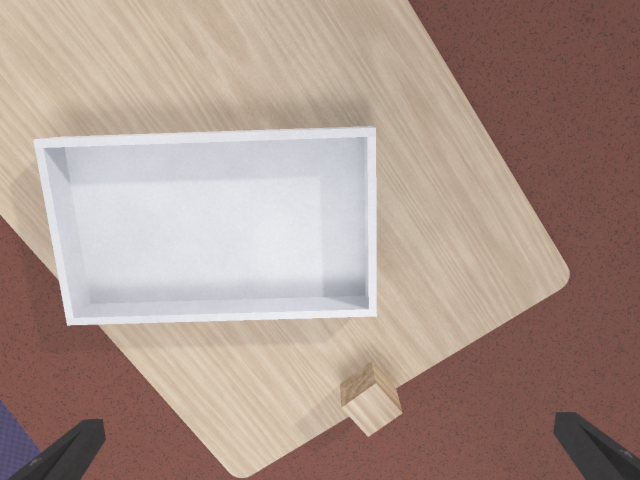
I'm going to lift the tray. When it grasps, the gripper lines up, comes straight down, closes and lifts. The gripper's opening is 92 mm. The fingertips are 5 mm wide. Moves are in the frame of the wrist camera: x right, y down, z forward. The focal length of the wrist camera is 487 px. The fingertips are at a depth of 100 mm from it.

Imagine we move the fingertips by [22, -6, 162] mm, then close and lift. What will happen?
A finger hits the tray on the way in.

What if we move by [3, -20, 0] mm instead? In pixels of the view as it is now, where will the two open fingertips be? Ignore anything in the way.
[118, 332] and [568, 324]

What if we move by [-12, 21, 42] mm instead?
[124, 446] and [442, 442]

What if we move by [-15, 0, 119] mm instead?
[187, 326] and [392, 323]
